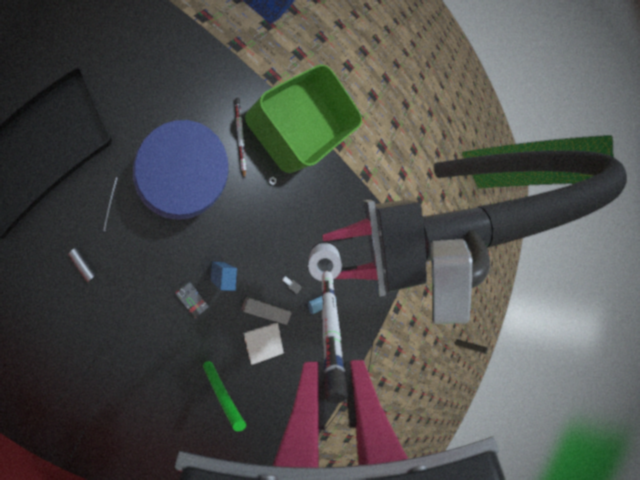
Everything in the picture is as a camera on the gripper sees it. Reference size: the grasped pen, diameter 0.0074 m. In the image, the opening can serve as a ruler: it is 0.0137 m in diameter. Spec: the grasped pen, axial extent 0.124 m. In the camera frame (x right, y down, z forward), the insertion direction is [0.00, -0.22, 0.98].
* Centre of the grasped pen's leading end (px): (326, 271)
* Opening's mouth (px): (325, 266)
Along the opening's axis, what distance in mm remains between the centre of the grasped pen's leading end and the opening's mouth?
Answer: Hard to tell from this far: about 7 to 30 mm. A closer look would settle it.
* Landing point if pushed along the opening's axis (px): (325, 263)
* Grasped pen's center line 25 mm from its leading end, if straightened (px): (327, 283)
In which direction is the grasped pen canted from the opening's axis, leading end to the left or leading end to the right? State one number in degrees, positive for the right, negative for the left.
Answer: 0
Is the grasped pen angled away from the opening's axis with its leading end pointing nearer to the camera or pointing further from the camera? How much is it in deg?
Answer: 0 degrees
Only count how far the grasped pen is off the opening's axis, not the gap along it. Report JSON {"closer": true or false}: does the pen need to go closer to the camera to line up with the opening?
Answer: {"closer": false}
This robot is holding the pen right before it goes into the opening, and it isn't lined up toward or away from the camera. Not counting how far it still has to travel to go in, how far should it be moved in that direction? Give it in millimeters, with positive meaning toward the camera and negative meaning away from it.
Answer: -2.2 mm
